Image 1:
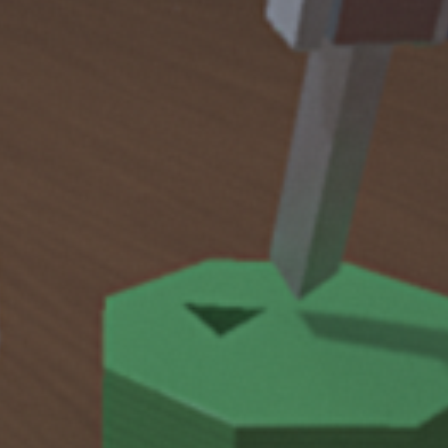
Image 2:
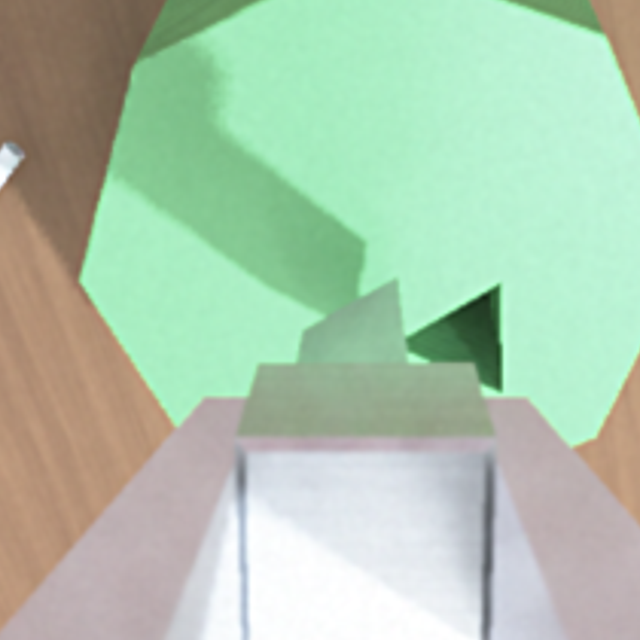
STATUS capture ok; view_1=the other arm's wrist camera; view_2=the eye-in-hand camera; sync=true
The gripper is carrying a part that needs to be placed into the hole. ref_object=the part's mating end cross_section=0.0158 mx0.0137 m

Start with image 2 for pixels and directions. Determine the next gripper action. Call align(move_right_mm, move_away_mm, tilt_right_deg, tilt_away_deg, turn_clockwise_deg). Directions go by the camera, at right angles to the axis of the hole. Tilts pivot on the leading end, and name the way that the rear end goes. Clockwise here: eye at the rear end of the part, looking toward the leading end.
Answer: align(14.6, 8.1, -2, 15, -4)
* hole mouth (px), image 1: [223, 316]
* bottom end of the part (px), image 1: [302, 277]
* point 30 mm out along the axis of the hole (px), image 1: [230, 185]
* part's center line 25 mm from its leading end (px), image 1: [323, 180]
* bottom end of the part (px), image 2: [365, 330]
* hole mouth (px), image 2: [465, 341]
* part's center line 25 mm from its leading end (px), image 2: [365, 373]
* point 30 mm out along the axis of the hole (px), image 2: [475, 448]
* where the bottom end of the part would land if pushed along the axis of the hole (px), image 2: [366, 297]
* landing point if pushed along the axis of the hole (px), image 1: [298, 321]
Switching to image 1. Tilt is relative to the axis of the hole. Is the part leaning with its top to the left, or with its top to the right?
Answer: Top to the right
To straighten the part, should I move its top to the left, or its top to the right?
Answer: Top to the left
